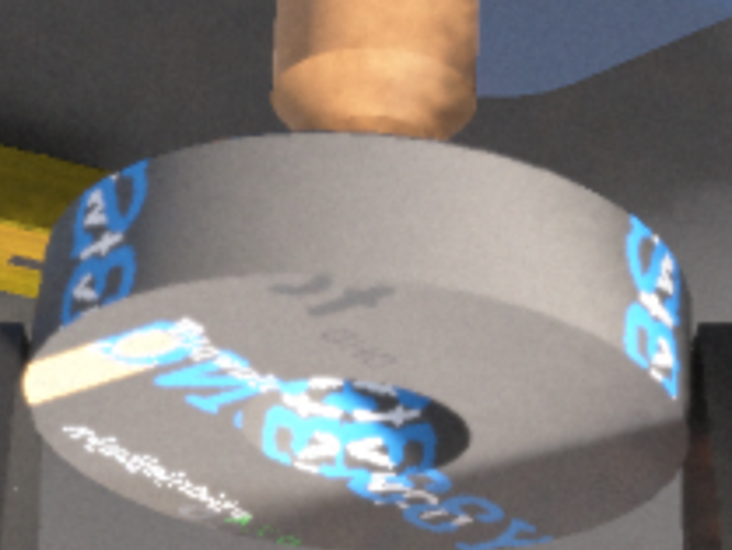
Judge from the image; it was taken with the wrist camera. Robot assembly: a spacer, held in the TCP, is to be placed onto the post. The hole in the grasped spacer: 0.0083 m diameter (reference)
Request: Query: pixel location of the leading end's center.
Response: (366, 294)

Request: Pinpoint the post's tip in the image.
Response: (372, 142)

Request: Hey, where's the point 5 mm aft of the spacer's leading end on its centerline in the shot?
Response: (355, 419)

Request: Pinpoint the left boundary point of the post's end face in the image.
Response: (316, 141)

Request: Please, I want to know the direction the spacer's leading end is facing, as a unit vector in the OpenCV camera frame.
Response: [0.08, -0.89, 0.45]

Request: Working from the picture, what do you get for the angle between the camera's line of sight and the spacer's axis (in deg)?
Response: 63

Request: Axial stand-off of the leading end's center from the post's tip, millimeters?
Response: 7 mm

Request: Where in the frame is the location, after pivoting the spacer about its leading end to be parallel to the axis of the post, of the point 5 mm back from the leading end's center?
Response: (362, 421)

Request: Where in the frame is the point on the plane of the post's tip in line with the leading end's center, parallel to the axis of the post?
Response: (372, 134)

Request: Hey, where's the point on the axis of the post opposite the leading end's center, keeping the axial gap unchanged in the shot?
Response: (367, 302)

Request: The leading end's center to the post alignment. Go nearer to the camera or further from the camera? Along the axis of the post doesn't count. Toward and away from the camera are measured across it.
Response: Further

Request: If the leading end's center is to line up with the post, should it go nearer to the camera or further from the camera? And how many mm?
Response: 1 mm further

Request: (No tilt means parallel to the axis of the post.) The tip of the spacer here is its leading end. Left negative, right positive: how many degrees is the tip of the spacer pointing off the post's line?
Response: 3°

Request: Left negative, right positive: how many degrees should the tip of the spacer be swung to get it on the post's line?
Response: -3°

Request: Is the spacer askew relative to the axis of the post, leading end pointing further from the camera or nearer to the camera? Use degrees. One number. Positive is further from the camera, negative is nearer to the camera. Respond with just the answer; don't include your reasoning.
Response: 2

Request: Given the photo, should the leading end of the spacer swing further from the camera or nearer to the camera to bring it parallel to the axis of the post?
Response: Nearer
